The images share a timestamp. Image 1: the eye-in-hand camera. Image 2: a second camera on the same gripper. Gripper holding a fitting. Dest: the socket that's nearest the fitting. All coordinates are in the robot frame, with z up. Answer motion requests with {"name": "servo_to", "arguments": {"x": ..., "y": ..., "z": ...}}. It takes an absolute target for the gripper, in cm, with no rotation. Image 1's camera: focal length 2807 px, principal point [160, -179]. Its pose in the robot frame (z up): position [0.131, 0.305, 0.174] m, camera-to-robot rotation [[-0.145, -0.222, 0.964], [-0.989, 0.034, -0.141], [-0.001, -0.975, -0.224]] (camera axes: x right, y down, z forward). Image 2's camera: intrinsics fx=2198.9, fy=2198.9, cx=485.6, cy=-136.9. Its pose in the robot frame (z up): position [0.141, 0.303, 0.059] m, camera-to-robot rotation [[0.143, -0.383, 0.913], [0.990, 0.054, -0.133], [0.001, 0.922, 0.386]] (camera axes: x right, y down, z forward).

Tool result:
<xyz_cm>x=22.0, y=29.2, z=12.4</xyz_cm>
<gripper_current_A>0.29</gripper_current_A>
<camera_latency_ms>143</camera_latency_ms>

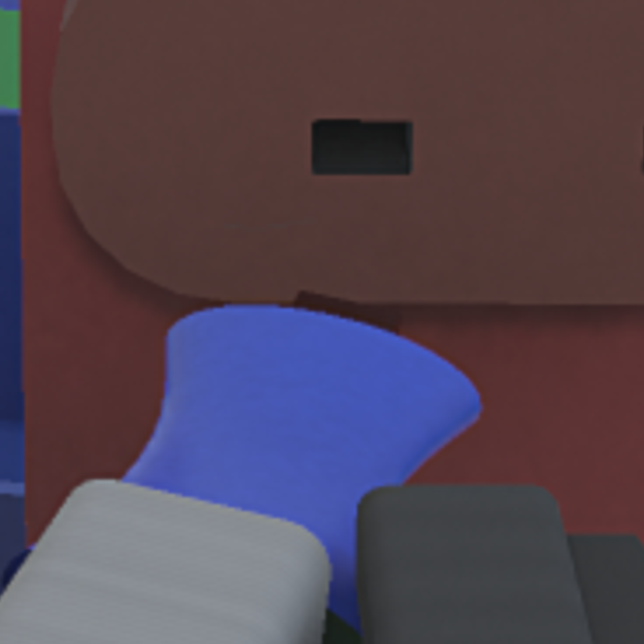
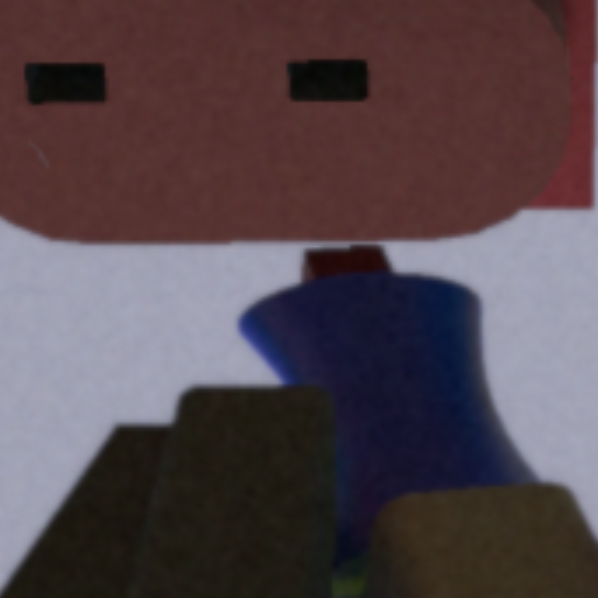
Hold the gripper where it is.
{"name": "servo_to", "arguments": {"x": 22.0, "y": 29.2, "z": 12.4}}
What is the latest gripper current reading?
0.29 A
